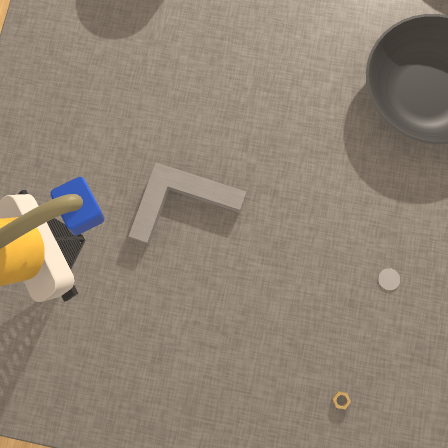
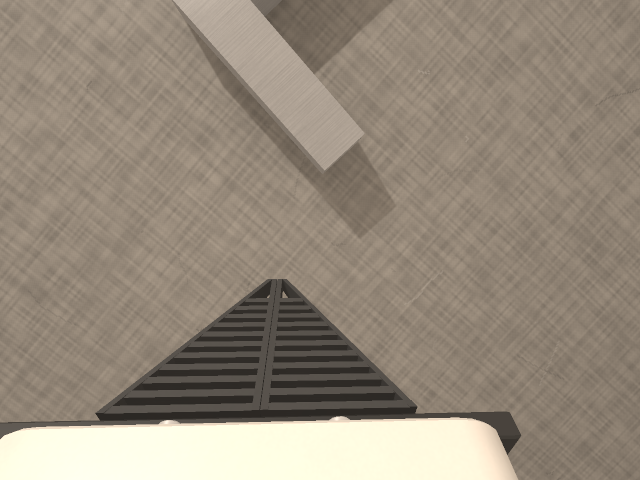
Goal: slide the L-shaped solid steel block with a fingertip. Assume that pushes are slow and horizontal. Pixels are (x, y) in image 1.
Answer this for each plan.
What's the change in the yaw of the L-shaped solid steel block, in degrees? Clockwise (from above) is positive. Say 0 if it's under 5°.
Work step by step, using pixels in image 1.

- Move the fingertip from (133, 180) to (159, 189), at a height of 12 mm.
Center of mass: (179, 197)
Looking along the push, its line passes 1 mm left of the center of mass.
That leaves almost no lever to turn it.
Answer: 0
